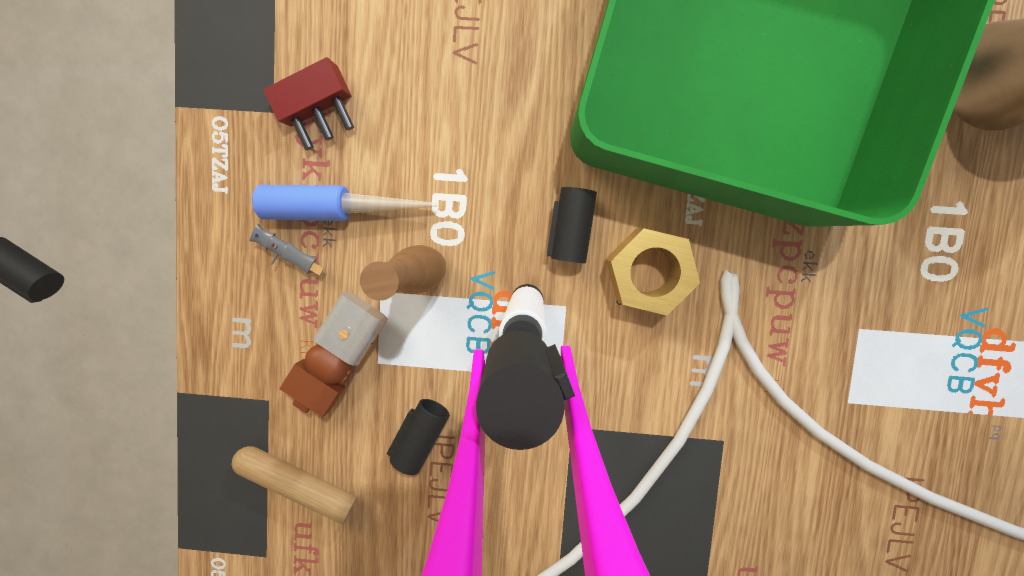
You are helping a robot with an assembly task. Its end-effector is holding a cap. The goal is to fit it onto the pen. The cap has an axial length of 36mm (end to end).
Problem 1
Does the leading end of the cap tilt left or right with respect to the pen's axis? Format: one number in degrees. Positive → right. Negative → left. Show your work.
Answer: Leading end at (519, 362)
30 mm back along its center line: (519, 397)
If it were straight, that would be at (514, 398)
The difference has a component of 5.6 px right
At about 4.56 px/mm, that's 5.6 / 4.56 = 1.2 mm
Its back end leans asin(1.2 / 30) = 2° that way, so its leading end points left
Final answer: -2
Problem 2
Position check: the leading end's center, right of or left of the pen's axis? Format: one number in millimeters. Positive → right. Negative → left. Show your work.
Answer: Leading end at (519, 362), pen at (521, 342)
Gap along the axis ≈ 24.7 mm
Pushed straight on, it lands at (521, 342)
Its miss has a component of 0.3 px right
Scale that way ≈ 3.02 px/mm
Offset = 0.3 / 3.02 = 0.1 mm
Final answer: 0.1
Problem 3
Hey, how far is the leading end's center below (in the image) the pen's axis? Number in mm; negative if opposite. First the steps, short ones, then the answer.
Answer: Leading end at (519, 362), pen at (521, 342)
Gap along the axis ≈ 24.7 mm
Pushed straight on, it lands at (521, 342)
Its miss has a component of 0.0 px up in the image
Scale that way ≈ 2.97 px/mm
Offset = 0.0 / 2.97 = 0.0 mm
Final answer: 0.0
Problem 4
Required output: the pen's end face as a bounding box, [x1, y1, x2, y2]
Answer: [514, 336, 527, 348]
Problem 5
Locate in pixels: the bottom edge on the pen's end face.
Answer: (521, 348)
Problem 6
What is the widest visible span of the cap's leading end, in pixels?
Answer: 65 px
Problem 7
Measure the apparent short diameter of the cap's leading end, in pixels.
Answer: 63 px
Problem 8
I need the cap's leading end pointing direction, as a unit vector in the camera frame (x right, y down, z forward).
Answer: [0.01, -0.10, 0.99]
